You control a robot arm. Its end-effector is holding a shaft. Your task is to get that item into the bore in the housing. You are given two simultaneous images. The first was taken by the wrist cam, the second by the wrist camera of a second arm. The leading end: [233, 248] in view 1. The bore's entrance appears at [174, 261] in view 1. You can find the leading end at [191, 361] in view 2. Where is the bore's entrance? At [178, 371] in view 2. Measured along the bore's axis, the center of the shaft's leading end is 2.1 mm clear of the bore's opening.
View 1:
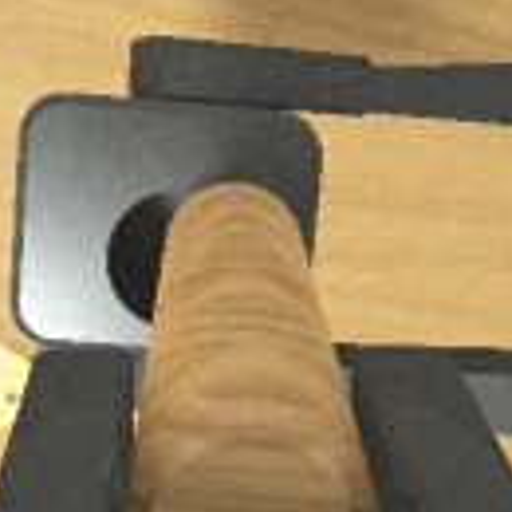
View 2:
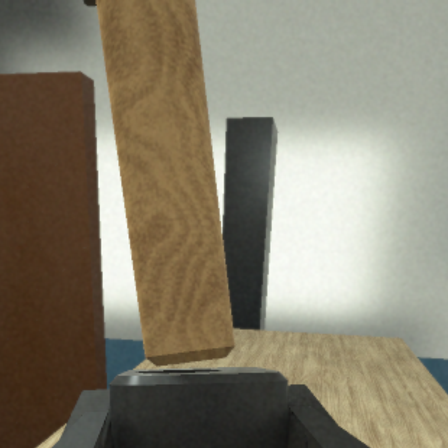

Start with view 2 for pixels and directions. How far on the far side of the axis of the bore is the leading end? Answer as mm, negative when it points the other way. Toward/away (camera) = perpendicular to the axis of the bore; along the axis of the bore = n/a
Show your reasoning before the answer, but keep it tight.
Leading end at [191, 361], bore at [178, 371]
Gap along the axis ≈ 2.1 mm
Pushed straight in, it lands at [191, 372]
Its miss has a component of 1.4 px closer to the camera
Scale that way ≈ 0.18 px/mm
Offset = 1.4 / 0.18 = 7.8 mm
Final answer: -7.8

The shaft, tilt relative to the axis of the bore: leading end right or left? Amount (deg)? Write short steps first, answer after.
Leading end at [191, 361]
50 mm back along its center line: [157, 95]
If it were straight, that would be at [185, 92]
The difference has a component of 27.4 px left
At about 5.34 px/mm, that's 27.4 / 5.34 = 5.1 mm
Its tail end leans asin(5.1 / 50) = 6° that way, so its leading end points right
Final answer: Right, 6°

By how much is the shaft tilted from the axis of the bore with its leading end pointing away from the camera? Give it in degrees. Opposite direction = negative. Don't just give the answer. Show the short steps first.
Leading end at [191, 361]
50 mm back along its center line: [157, 95]
If it were straight, that would be at [185, 92]
The difference has a component of 1.8 px farther from the camera
At about 2.55 px/mm, that's 1.8 / 2.55 = 0.7 mm
Its tail end leans asin(0.7 / 50) = 1° that way, so its leading end points closer to the camera
Final answer: -1
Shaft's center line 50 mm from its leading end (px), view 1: [239, 345]
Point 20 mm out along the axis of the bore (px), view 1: [174, 278]
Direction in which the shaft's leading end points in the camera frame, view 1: [0.00, -0.34, 0.94]
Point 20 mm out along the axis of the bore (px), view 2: [175, 275]
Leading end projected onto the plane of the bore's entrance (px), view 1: [232, 246]

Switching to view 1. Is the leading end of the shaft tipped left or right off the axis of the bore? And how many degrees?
Right, 1°
